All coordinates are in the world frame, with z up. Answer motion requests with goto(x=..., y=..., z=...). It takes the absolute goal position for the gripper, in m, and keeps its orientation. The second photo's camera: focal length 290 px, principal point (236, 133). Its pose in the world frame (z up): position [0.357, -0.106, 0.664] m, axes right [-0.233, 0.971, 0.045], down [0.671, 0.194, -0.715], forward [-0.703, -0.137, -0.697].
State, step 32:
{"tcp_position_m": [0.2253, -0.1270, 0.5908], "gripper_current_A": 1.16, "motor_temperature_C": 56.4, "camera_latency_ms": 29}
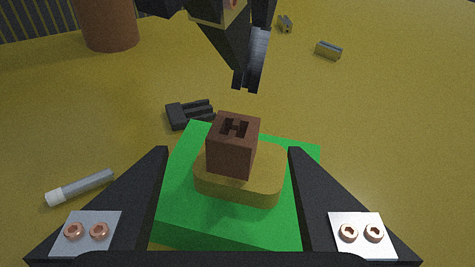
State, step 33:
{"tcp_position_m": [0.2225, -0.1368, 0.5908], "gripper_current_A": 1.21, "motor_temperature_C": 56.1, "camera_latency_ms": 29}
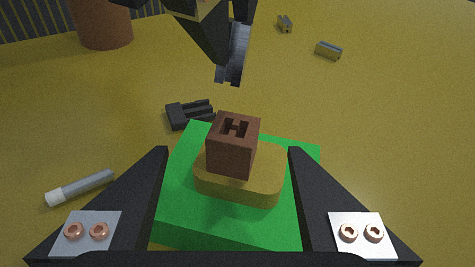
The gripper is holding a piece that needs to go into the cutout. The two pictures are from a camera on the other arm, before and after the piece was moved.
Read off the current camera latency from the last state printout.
29 ms
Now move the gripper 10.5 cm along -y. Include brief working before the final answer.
Now at [0.2225, -0.1368, 0.5908]
Move by [0.0000, -0.1050, 0.0000]
x: 0.2225 + 0.0000 = 0.2225
y: -0.1368 - 0.1050 = -0.2418
z: 0.5908 + 0.0000 = 0.5908
=> goto(x=0.2225, y=-0.2418, z=0.5908)
